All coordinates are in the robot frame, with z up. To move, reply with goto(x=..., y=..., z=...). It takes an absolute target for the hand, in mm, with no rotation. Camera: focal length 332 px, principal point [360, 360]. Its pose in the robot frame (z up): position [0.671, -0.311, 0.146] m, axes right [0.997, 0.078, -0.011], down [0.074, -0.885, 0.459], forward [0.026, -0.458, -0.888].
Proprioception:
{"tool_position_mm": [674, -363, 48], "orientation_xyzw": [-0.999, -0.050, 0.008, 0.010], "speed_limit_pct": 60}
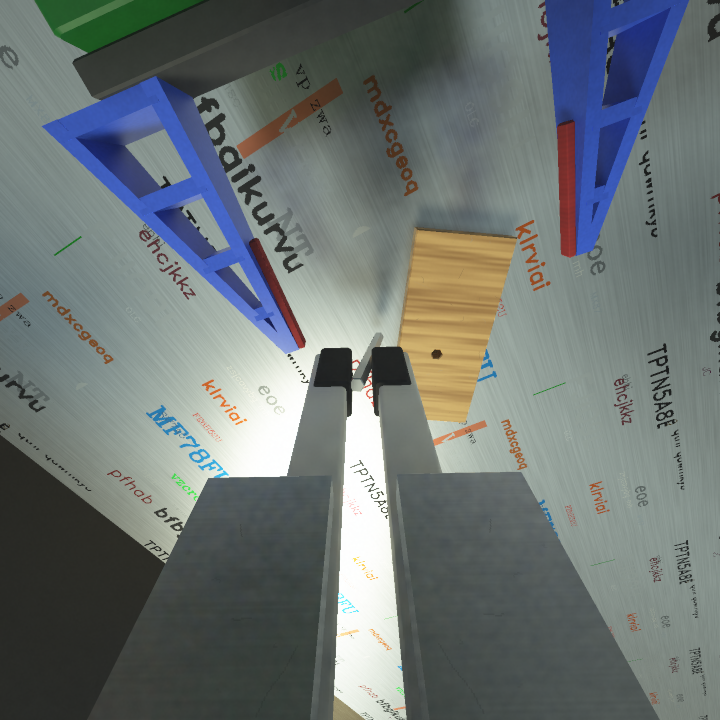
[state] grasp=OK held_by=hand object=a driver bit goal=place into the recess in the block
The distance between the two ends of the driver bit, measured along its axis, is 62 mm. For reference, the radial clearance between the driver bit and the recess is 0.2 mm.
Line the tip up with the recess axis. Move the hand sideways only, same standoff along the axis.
goto(x=702, y=-370, z=48)
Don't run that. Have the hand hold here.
goto(x=674, y=-363, z=48)
